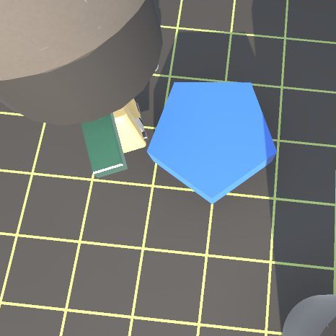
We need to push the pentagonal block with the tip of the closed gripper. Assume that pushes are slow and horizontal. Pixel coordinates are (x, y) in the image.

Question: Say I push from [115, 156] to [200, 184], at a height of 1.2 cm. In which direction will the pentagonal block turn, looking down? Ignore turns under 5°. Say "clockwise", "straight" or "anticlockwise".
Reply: anticlockwise
